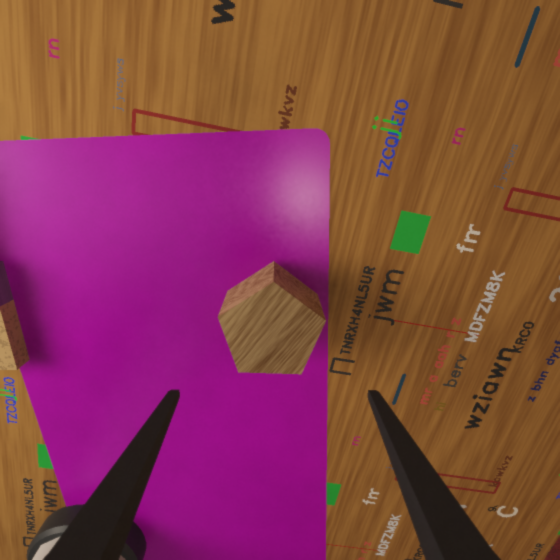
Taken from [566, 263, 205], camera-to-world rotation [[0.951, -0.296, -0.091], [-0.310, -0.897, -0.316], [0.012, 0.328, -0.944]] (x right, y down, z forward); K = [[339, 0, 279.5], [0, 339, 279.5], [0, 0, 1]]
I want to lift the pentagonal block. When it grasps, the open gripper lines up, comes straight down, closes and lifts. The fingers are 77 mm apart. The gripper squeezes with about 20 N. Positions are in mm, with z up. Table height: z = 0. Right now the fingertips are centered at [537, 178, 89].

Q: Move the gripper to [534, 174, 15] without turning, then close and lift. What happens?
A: It's held firmly, and lifts cleanly.
